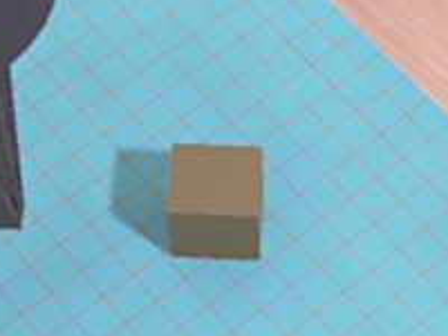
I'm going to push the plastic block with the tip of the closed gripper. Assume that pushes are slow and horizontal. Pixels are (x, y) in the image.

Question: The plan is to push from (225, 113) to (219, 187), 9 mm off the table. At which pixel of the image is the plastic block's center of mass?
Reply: (217, 203)

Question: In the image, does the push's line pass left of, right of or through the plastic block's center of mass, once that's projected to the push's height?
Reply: Through it

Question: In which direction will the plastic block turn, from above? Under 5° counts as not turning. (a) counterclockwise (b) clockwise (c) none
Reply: c
